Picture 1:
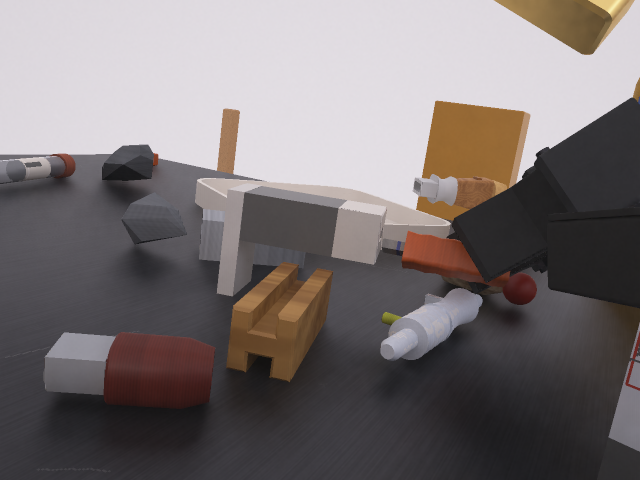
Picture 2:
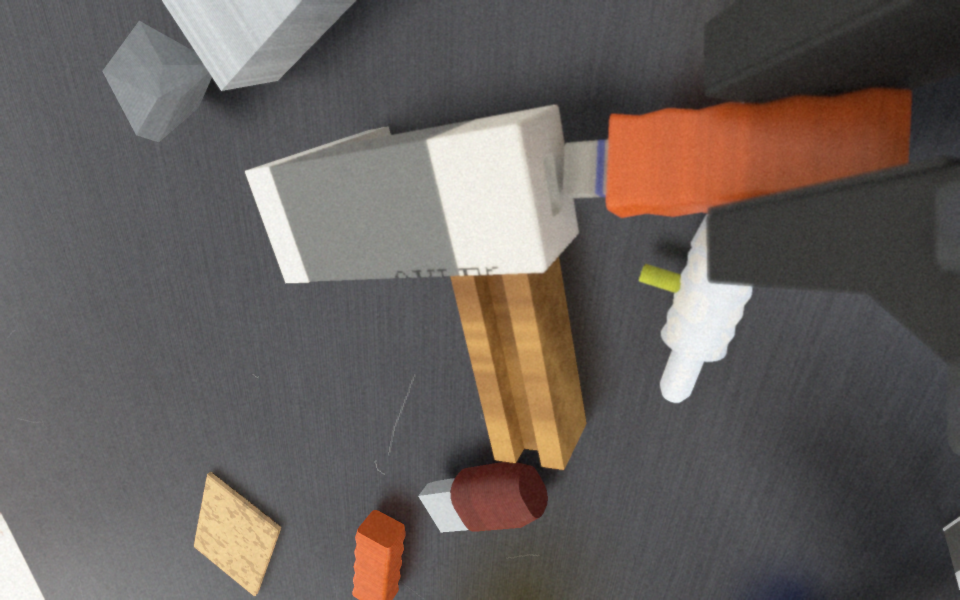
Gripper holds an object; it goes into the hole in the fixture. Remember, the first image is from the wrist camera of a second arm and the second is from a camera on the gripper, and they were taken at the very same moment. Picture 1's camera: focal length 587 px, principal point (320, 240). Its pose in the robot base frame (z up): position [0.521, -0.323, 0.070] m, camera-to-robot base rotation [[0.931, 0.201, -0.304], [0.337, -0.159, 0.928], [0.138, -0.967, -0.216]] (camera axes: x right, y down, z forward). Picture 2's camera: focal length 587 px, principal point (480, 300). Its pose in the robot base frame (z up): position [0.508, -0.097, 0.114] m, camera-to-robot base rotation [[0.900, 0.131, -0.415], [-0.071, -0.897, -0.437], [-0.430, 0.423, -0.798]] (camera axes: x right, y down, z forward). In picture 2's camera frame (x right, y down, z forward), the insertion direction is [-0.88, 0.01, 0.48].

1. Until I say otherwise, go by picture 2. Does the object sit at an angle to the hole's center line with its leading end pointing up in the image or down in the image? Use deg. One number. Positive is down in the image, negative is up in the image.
-4

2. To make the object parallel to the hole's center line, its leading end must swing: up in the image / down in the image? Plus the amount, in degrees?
4° down

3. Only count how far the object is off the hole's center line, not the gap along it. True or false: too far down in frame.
False

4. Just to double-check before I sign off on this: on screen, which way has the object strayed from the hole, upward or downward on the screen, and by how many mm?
Upward, 1.9 mm

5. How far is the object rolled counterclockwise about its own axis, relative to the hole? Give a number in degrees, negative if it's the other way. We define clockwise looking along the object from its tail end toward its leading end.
-26

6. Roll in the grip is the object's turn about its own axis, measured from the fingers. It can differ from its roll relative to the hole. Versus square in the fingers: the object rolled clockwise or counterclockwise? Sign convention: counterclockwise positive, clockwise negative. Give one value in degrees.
0

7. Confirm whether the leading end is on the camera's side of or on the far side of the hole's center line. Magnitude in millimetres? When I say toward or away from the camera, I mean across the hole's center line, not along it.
3.7 mm to the far side

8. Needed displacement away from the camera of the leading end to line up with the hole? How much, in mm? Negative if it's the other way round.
-3.7
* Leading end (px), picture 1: (383, 245)
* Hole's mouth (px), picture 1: (381, 234)
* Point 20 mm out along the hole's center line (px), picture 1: (437, 244)
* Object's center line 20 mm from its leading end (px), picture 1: (439, 256)
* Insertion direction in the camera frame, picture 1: [-0.97, -0.17, 0.15]
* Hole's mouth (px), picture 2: (552, 185)
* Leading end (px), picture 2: (566, 171)
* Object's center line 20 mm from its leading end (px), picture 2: (700, 163)
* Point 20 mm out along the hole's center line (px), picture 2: (687, 169)
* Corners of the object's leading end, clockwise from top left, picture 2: (564, 144), (570, 149), (568, 196), (562, 193)
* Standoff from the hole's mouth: 1.2 mm
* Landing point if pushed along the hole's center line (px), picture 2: (559, 171)
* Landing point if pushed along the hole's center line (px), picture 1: (379, 244)
